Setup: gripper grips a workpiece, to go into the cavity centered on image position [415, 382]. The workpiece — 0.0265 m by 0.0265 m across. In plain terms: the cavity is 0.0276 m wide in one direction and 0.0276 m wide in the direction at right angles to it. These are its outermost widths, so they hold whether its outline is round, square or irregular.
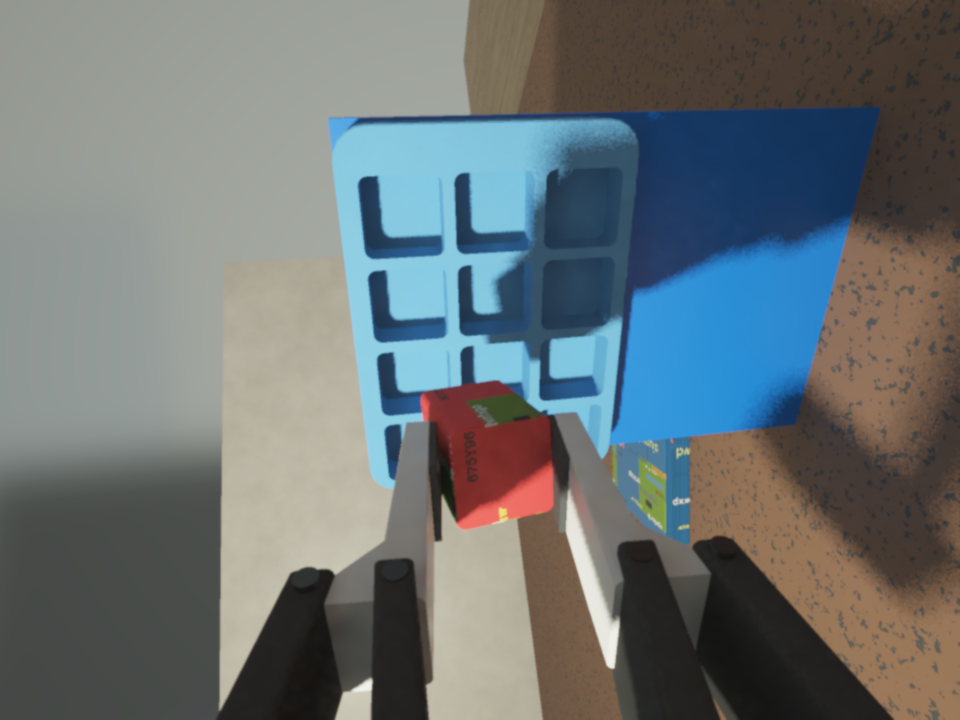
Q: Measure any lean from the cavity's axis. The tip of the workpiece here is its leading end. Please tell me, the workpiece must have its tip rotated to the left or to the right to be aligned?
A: To the right.
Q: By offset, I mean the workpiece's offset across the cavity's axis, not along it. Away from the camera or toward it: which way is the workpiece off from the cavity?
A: toward
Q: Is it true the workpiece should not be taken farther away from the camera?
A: No
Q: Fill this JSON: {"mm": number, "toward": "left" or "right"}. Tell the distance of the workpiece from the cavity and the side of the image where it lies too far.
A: {"mm": 14.5, "toward": "right"}
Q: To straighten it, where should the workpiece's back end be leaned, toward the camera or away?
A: It should be leaned away from the camera.
